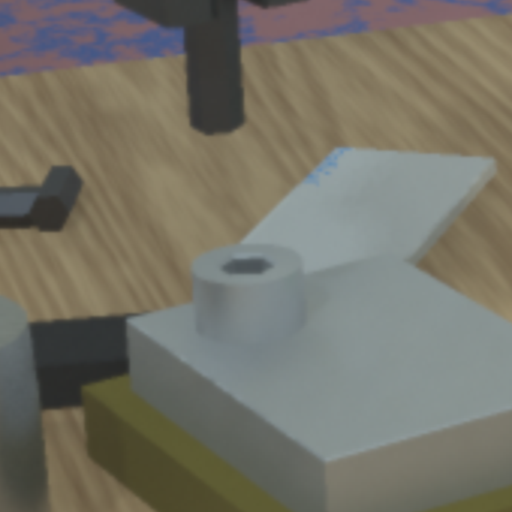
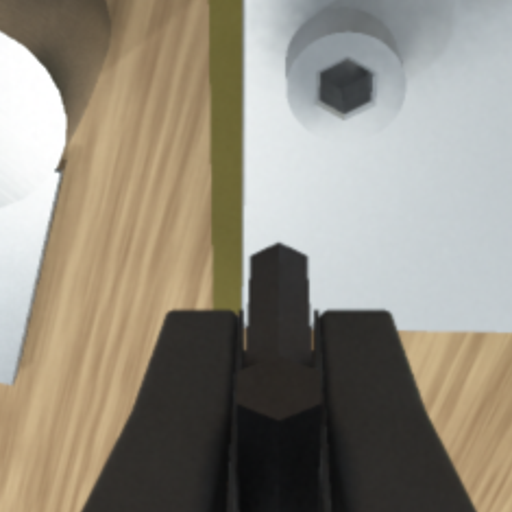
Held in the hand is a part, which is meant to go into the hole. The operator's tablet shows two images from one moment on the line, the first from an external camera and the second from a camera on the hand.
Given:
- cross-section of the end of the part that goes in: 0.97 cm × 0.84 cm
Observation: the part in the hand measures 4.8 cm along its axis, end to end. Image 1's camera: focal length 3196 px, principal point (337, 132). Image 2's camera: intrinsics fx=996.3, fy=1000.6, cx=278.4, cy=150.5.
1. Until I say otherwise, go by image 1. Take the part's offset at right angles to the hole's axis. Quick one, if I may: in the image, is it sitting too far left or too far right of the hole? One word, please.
left
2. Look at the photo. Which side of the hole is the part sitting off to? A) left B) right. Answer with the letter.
A
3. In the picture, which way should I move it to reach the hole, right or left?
right
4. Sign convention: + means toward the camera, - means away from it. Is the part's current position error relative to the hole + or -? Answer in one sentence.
The error is +.
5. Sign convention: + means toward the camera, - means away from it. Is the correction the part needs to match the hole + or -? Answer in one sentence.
The correction is -.
